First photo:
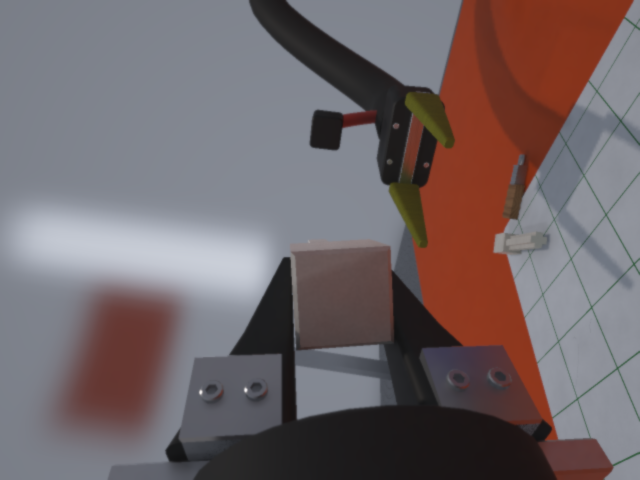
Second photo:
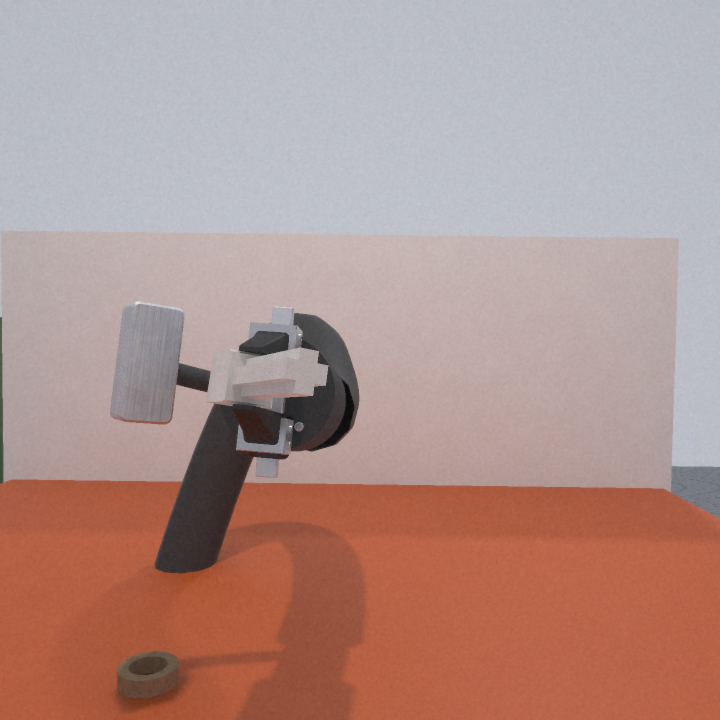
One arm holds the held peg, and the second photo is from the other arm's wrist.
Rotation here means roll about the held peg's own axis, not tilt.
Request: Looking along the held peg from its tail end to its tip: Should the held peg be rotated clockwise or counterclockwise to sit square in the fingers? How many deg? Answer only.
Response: Clockwise, 2°
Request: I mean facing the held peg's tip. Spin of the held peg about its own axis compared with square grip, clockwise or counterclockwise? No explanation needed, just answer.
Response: Clockwise
